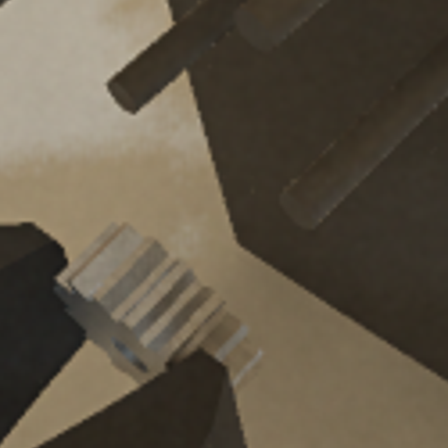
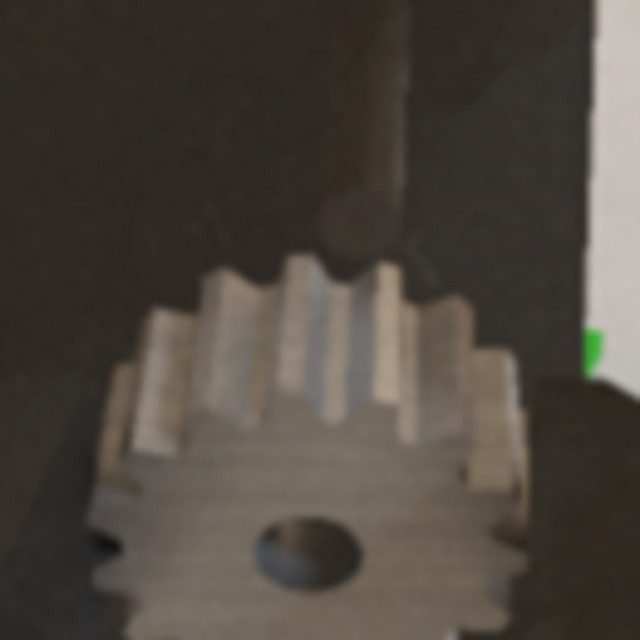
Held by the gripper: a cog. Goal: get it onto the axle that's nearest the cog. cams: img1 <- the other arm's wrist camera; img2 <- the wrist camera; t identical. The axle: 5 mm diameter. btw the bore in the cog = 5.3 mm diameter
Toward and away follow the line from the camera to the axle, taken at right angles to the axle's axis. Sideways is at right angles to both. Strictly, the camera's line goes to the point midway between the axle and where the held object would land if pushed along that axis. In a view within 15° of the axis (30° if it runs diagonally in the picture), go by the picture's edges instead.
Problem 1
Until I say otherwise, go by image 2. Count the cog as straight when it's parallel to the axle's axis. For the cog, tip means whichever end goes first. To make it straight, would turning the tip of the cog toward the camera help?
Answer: No

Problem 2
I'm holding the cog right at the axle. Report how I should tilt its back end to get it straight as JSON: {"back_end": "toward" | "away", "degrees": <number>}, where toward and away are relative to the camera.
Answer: {"back_end": "toward", "degrees": 4.0}
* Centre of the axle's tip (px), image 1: (296, 211)
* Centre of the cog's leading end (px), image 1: (185, 296)
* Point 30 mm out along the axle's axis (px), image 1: (98, 402)
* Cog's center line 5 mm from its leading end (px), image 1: (152, 330)
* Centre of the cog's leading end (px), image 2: (317, 411)
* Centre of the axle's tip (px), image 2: (359, 224)
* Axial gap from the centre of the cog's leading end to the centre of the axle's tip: 0.0154 m
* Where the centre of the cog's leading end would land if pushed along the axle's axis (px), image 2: (332, 217)
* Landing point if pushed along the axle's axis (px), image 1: (284, 201)

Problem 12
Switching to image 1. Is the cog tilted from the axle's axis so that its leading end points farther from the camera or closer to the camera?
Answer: Closer
